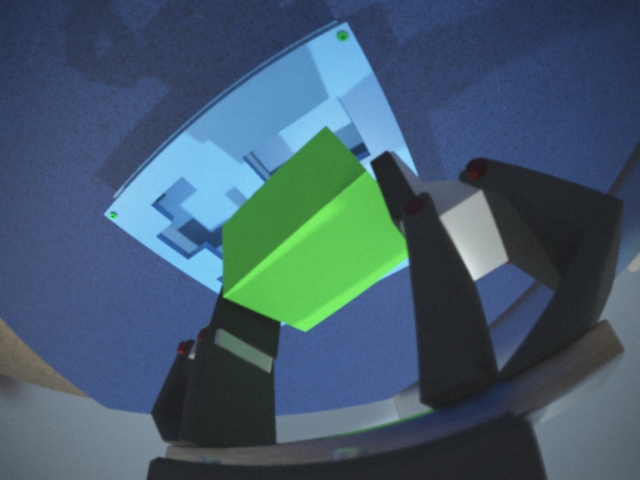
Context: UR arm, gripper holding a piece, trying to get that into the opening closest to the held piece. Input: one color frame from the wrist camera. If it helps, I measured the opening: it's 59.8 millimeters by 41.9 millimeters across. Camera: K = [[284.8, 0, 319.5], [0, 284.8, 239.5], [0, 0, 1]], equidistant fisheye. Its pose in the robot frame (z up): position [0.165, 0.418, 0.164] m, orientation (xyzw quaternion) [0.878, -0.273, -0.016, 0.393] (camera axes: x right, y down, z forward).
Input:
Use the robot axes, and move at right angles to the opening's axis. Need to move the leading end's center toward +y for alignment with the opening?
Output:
No
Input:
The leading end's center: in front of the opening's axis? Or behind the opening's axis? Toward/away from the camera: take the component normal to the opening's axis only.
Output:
In front
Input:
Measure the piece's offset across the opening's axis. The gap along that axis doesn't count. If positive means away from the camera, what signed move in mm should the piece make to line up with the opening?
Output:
+2.2 mm
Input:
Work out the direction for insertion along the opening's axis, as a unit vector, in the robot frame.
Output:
[0.00, 0.00, -1.00]
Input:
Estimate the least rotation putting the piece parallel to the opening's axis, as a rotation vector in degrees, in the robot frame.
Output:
[2, -6, 0]
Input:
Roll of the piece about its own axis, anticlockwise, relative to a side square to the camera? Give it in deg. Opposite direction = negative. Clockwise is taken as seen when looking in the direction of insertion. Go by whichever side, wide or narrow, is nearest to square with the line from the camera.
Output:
24
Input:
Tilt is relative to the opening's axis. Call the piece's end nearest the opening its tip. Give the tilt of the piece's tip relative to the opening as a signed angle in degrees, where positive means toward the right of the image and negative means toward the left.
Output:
-5°
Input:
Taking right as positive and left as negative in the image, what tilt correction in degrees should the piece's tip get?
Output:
5°
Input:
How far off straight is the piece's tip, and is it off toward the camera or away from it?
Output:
4°, away from the camera
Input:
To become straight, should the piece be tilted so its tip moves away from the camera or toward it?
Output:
It should be tilted so its tip moves toward the camera.
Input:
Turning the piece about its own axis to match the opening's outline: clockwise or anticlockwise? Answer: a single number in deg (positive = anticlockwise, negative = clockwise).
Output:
-9
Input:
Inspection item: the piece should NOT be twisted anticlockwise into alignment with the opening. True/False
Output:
True
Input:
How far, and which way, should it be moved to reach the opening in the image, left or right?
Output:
8.8 mm right
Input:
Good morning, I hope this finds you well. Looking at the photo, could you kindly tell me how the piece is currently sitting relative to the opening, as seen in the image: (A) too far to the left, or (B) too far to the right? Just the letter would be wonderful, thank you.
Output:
A
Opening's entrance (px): (308, 154)
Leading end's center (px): (304, 205)
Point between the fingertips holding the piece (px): (319, 238)
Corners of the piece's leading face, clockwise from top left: (222, 225), (326, 125), (381, 188), (288, 265)
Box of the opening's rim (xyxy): [241, 96, 371, 205]
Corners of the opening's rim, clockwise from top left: (241, 157), (338, 96), (371, 155), (285, 205)
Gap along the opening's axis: 44.3 mm
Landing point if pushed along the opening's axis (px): (292, 156)
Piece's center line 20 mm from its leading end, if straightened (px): (312, 238)
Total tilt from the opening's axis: 6°
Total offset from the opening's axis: 9.1 mm
